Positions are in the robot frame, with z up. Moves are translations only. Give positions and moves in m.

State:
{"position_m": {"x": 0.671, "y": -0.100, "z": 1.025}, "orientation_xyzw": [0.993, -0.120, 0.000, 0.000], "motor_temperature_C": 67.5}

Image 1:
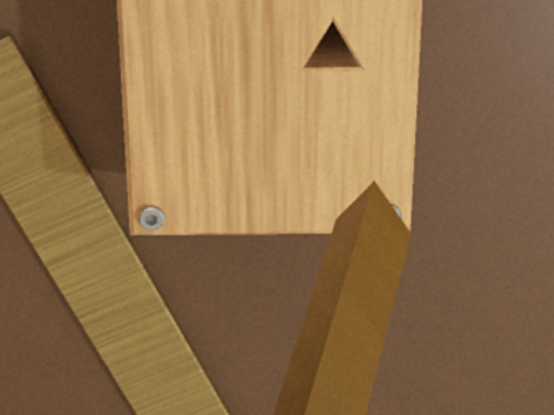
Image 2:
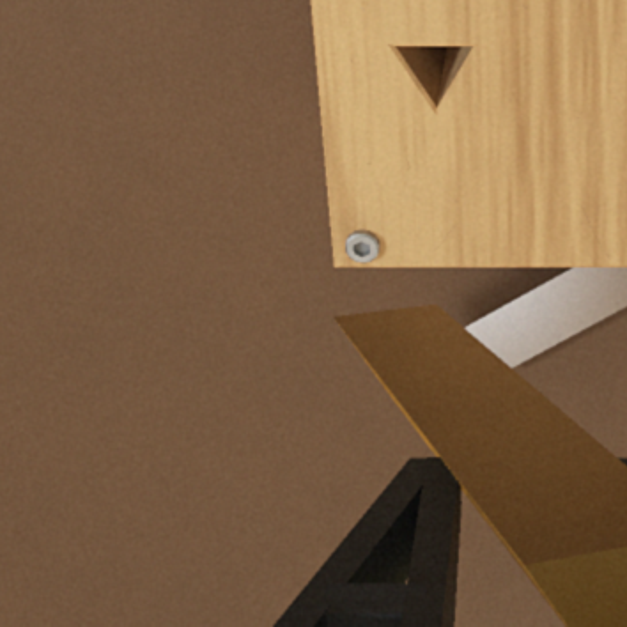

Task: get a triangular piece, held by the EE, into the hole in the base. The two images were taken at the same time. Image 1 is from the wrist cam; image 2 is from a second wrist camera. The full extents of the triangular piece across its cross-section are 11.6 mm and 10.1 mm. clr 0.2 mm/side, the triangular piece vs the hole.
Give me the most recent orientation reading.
[0.993, -0.120, 0.000, 0.000]
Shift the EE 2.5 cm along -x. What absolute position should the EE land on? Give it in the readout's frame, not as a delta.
{"x": 0.646, "y": -0.100, "z": 1.025}
